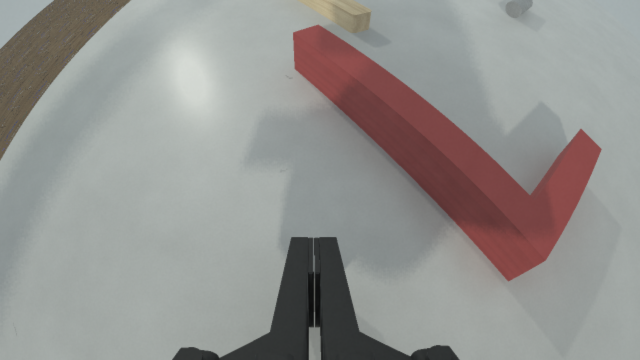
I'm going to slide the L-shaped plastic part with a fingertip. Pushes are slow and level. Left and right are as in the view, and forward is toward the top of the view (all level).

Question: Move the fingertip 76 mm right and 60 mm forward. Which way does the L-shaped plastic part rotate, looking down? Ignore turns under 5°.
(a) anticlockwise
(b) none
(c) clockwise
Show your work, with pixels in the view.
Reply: The push goes from (314, 264) to (476, 133).
In the view, it goes mostly right.
The center of mass is at (462, 146).
The push's line passes through the center of mass.
Pushing right, through the center of mass, slides it with almost no turn.
Answer: b
